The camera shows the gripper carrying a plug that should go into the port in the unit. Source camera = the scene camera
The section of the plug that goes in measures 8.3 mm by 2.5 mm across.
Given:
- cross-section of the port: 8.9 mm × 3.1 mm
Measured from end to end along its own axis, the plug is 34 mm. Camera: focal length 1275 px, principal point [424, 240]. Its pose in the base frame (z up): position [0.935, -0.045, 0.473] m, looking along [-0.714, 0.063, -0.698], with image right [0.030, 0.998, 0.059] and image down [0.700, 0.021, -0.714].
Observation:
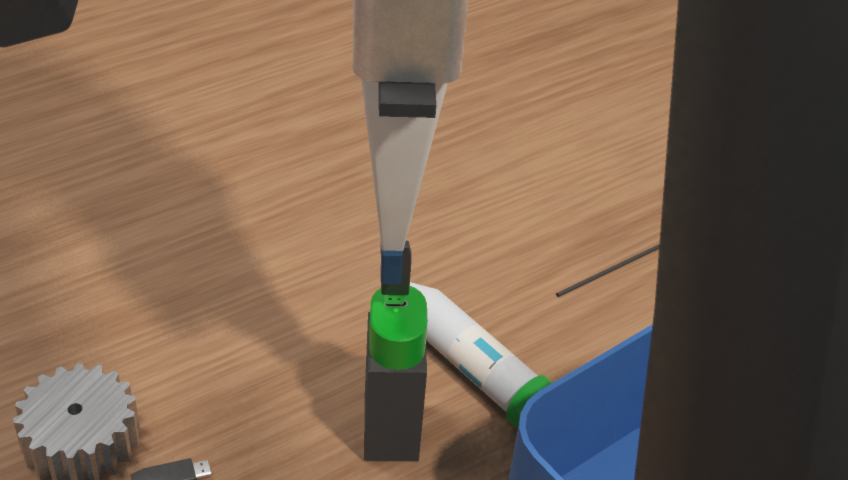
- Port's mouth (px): [395, 303]
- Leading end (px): [394, 302]
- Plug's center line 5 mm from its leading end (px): [394, 294]
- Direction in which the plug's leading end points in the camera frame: [-0.06, 0.71, 0.70]
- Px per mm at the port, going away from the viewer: 1.8
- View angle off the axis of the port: 42.8 degrees
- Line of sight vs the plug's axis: 42.9 degrees
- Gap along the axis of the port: 1.3 mm
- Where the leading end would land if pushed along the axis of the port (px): [394, 304]
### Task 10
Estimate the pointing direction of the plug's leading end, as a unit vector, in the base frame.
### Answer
[0.00, 0.00, -1.00]
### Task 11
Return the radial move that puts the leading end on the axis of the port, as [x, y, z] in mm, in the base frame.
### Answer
[-0.7, 0.7, 0.0]
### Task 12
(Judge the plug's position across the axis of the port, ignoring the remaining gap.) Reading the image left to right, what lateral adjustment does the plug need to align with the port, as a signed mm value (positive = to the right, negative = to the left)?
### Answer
+0.7 mm
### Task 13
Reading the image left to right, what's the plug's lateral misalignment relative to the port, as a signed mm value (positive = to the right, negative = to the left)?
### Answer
-0.7 mm
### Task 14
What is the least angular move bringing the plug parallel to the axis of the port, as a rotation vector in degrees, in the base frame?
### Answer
[0, 0, 0]
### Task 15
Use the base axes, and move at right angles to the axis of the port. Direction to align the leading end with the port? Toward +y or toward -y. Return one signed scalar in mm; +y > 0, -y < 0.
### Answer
0.7
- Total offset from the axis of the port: 1.0 mm
